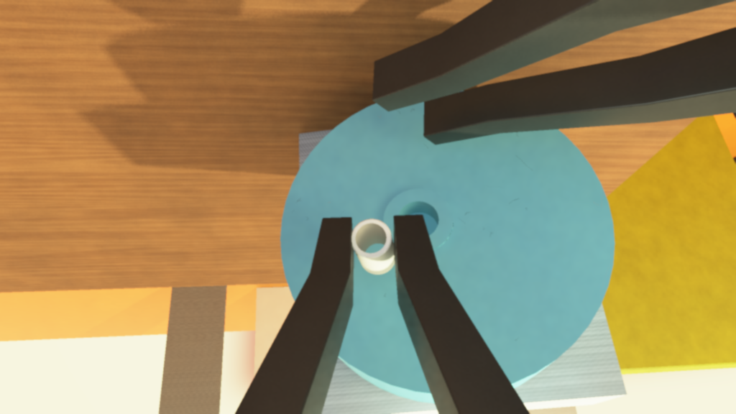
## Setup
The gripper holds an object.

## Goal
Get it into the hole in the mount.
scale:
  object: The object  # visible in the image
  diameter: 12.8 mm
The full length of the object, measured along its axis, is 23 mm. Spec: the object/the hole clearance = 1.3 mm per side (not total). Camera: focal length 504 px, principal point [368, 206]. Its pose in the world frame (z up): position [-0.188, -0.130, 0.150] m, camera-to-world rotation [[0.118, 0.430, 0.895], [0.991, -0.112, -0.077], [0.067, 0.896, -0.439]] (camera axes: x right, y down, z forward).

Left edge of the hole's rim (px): [397, 223]
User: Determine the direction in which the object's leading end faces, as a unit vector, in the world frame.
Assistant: [1.00, 0.00, -0.10]
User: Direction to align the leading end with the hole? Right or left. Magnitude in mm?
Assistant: Right, 16.5 mm
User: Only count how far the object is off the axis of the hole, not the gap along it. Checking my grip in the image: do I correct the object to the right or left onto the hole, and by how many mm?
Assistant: Right, 16.5 mm
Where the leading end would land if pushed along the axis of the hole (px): [379, 262]
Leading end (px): [377, 256]
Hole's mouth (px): [418, 219]
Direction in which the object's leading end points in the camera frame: [0.11, 0.34, 0.93]
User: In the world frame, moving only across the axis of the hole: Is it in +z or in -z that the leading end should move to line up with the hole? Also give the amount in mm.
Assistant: -z, 15.3 mm
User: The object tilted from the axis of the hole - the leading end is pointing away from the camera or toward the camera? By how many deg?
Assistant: Away, 6 degrees
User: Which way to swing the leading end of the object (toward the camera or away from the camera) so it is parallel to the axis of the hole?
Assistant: Toward
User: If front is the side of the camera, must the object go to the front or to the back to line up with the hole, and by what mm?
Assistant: To the back, 14.3 mm.
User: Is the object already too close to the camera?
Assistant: Yes
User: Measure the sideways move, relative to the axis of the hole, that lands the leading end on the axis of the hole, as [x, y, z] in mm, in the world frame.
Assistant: [0.0, 15.6, -15.3]
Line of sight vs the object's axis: 15 degrees
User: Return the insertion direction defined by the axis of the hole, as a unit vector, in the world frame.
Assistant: [1.00, 0.00, 0.00]
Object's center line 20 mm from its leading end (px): [372, 240]
